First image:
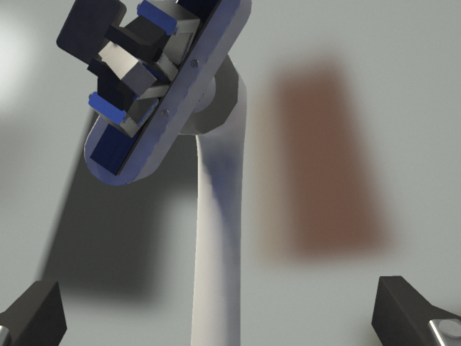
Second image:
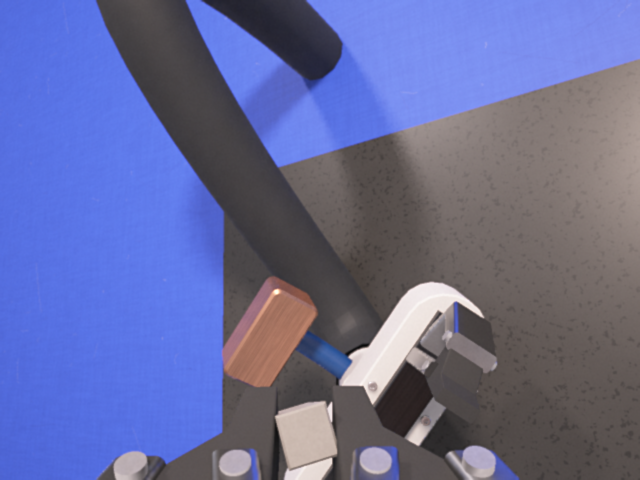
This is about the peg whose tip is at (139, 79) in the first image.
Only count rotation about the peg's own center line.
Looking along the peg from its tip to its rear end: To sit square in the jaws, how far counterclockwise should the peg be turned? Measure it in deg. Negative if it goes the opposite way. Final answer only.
15
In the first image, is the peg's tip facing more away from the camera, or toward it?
toward
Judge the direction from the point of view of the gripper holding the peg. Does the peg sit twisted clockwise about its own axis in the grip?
no
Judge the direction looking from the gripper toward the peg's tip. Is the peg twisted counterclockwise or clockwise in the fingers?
counterclockwise
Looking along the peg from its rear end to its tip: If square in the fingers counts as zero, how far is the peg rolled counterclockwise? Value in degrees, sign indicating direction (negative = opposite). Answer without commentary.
15
